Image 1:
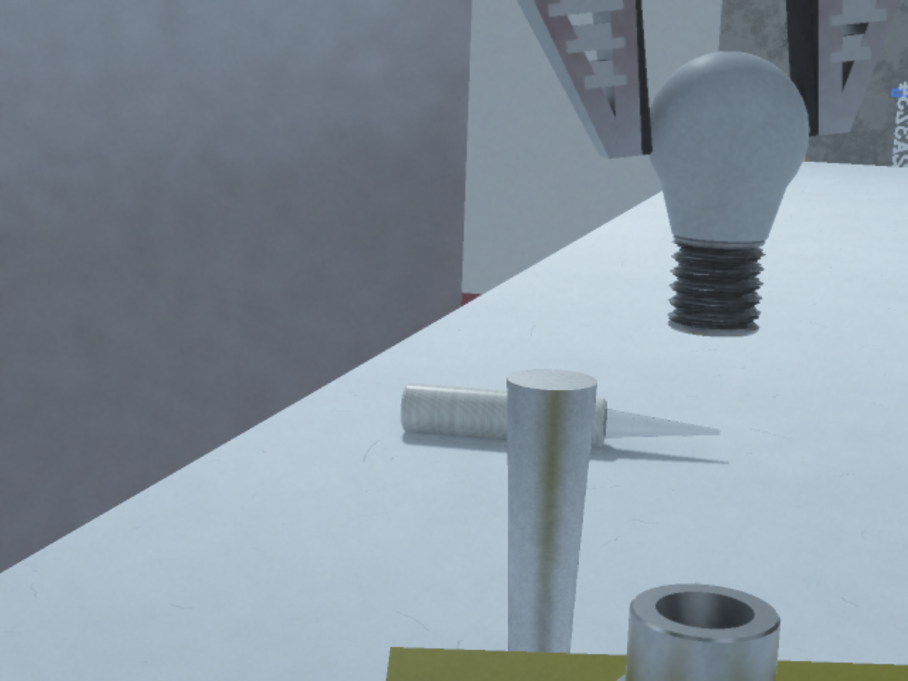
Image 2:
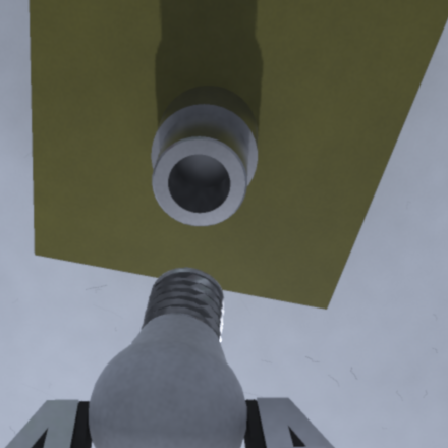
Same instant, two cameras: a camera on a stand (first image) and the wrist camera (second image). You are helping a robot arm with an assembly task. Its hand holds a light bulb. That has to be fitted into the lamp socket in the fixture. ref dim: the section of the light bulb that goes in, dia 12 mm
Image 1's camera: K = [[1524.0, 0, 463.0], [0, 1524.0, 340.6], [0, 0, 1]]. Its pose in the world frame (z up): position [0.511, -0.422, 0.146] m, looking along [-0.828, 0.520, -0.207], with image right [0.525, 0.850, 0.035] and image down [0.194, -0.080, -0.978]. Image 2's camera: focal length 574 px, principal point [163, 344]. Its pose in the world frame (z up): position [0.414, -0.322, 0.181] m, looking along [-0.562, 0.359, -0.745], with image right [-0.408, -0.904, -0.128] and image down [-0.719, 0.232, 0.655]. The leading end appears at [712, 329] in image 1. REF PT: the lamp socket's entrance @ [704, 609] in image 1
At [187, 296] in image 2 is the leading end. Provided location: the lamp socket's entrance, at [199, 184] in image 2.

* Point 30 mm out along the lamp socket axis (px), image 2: [184, 264]
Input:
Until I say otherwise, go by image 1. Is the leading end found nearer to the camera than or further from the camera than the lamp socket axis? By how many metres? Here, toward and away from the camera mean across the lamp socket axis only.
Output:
0.000 m
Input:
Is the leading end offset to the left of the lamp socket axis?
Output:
Yes
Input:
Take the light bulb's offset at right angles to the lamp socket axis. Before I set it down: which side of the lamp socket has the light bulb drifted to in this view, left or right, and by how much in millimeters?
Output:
Left, 2 millimeters
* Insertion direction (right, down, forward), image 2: [0.13, -0.65, 0.74]
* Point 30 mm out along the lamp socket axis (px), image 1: [720, 389]
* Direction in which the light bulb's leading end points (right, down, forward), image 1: [-0.04, 0.98, 0.19]
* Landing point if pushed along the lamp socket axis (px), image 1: [693, 607]
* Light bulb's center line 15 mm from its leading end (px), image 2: [176, 361]
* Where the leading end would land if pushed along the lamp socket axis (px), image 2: [205, 189]
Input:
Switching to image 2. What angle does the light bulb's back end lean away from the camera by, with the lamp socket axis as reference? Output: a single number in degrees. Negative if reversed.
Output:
1
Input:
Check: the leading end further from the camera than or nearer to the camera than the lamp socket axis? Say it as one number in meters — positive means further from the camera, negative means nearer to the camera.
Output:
0.001
